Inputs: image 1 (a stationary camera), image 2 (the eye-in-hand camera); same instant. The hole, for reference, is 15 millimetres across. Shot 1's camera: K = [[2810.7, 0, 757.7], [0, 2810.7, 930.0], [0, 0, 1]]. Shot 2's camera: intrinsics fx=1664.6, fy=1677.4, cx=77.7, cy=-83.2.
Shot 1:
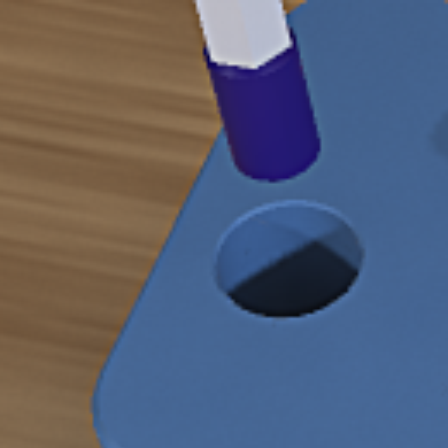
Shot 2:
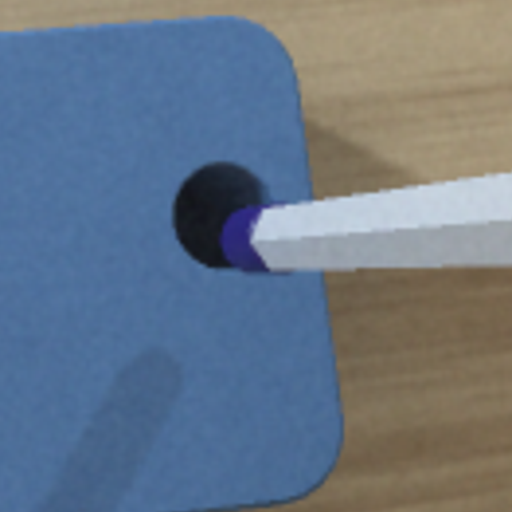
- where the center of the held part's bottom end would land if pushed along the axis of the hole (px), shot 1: (294, 226)
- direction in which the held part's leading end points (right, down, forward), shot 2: [-0.18, 0.21, 0.96]
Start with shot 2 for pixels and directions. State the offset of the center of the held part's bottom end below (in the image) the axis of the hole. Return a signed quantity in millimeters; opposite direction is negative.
4
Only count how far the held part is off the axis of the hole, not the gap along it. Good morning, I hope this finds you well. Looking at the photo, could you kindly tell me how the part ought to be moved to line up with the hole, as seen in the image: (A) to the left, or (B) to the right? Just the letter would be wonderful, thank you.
A
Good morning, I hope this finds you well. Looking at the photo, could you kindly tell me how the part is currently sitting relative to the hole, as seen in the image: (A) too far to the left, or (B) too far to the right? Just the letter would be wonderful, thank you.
B
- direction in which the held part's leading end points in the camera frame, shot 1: [0.05, 0.53, 0.85]
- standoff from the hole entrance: 10 mm
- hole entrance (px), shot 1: (288, 258)
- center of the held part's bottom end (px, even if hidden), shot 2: (250, 240)
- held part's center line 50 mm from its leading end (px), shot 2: (380, 229)
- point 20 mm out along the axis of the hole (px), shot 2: (258, 203)
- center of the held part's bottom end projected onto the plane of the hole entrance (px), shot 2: (234, 246)
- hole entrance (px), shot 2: (225, 216)
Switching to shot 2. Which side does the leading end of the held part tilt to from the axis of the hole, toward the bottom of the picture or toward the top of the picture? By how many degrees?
up, 3°
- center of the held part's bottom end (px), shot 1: (278, 157)
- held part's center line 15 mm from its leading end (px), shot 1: (247, 38)
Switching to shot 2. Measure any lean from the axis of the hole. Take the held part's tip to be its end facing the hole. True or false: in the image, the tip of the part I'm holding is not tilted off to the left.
False
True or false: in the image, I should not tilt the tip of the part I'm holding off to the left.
True
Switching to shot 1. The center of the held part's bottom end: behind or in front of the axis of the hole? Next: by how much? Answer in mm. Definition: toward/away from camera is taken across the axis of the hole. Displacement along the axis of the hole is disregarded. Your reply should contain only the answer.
behind, 4 mm
